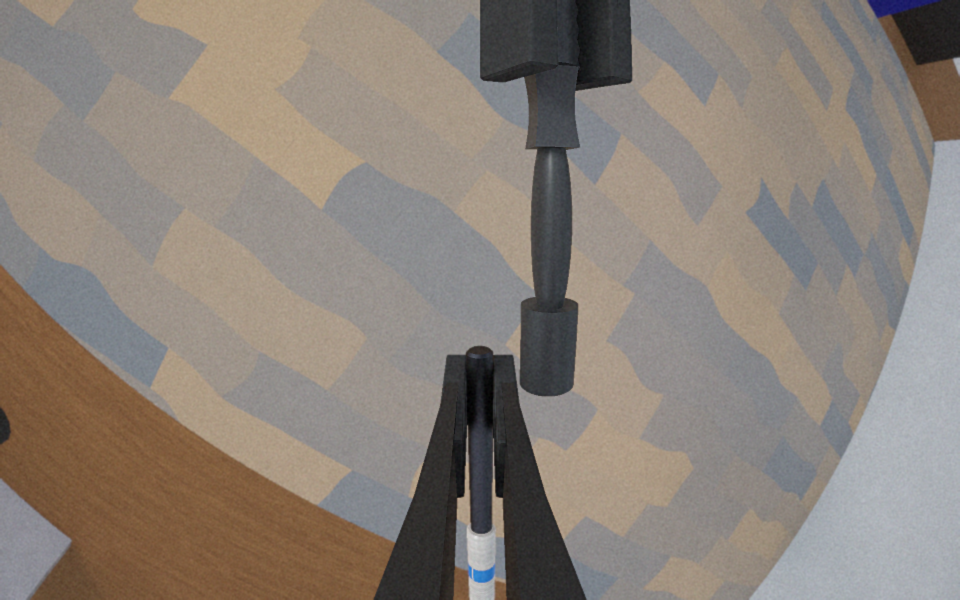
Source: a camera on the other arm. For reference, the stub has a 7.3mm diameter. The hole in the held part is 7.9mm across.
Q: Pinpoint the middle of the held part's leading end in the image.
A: (546, 384)
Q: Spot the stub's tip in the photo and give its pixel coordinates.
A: (479, 350)
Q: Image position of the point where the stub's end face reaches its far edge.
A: (480, 345)
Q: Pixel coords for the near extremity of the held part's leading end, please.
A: (548, 397)
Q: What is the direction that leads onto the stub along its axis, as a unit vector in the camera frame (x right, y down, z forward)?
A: [0.01, 0.95, 0.30]
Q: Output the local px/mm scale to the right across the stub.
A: 3.8
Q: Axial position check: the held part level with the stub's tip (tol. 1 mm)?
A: Yes
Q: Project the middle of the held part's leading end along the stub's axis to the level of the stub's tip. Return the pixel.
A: (546, 385)
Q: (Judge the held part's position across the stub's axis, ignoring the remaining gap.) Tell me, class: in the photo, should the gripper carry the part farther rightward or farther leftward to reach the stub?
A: It should carry it farther leftward.
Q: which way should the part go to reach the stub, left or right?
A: left
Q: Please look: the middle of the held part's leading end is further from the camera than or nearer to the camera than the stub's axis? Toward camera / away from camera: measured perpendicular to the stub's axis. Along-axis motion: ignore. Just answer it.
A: Nearer
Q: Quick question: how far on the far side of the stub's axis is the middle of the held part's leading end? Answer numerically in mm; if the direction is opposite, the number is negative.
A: -18.8
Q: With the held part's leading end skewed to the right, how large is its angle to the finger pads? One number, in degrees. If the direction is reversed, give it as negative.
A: 0
